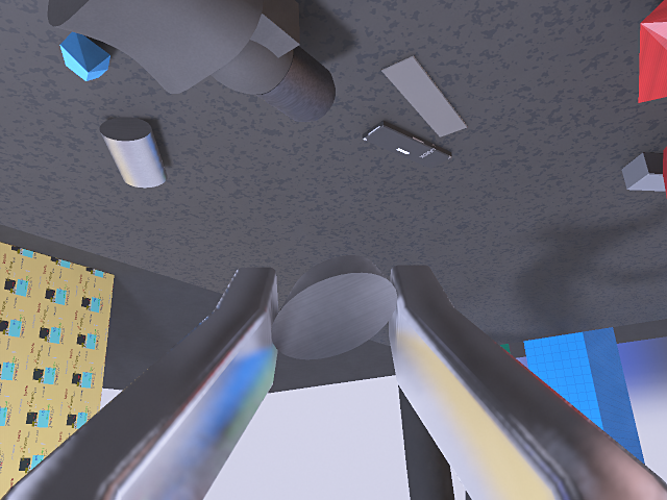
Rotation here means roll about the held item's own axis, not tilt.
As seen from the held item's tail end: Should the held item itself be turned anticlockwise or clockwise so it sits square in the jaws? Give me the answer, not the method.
Clockwise
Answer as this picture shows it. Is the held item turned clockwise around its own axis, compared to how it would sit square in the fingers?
No
